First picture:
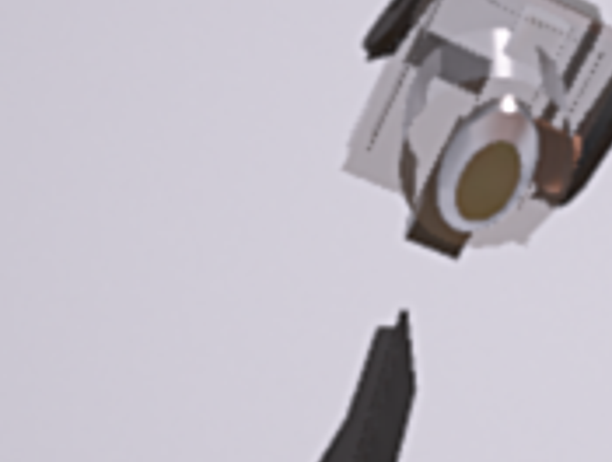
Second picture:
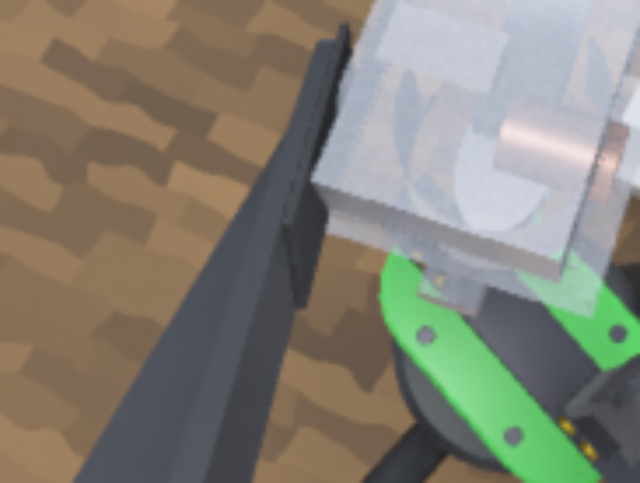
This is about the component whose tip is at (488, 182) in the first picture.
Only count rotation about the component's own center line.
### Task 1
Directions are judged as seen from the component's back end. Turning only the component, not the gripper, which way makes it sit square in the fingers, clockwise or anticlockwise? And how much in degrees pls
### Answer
Anticlockwise, 18 degrees

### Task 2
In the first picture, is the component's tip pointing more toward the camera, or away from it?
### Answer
Toward

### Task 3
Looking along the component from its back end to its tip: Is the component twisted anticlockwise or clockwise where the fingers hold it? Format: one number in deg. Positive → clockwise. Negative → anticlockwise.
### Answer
18
